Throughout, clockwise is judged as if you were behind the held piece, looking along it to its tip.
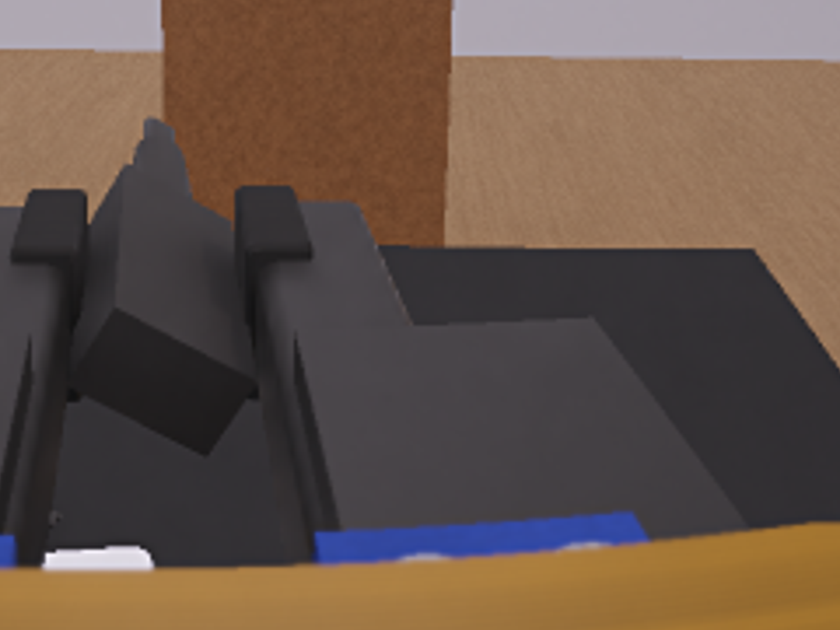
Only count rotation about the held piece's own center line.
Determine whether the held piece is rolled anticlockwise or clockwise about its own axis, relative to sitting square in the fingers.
clockwise
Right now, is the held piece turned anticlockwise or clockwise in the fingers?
clockwise
